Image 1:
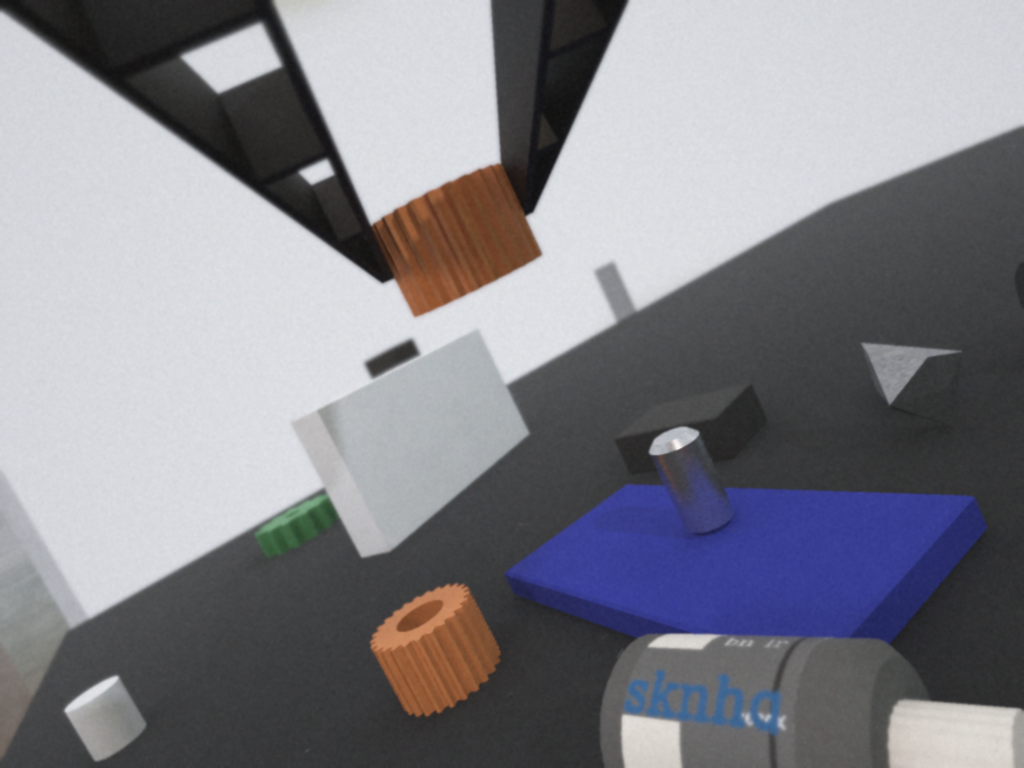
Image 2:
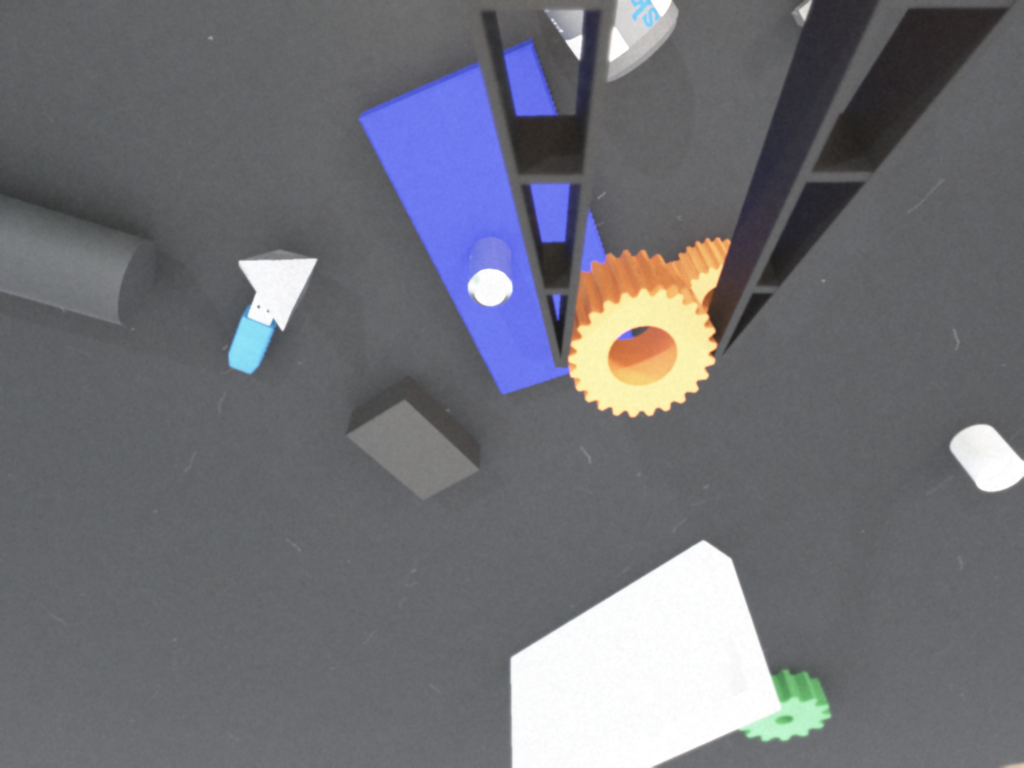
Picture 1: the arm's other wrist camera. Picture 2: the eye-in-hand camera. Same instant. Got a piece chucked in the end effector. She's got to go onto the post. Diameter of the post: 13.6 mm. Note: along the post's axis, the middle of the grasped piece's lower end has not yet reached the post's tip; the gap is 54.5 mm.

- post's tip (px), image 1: [670, 435]
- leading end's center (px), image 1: [478, 285]
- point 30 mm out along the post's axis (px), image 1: [622, 330]
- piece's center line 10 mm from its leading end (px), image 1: [456, 241]
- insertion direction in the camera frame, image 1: [0.43, 0.89, 0.11]
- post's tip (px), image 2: [490, 292]
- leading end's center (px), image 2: [625, 312]
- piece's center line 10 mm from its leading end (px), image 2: [633, 333]
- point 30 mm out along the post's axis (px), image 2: [489, 347]
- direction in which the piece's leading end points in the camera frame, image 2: [-0.03, -0.54, 0.84]
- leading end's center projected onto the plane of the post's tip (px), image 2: [597, 212]
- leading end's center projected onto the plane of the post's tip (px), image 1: [590, 517]
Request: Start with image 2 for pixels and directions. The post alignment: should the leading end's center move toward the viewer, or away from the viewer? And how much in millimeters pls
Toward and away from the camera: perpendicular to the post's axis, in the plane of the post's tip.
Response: 21.9 mm away
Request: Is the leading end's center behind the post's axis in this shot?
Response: no
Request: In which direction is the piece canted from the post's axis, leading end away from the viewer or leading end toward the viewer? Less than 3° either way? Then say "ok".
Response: away
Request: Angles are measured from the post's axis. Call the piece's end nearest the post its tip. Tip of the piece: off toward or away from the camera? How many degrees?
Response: Away, 5°
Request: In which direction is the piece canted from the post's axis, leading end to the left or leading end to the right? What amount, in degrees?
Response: 1° left
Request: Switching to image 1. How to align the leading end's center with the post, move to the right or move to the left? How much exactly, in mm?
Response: 25.1 mm right
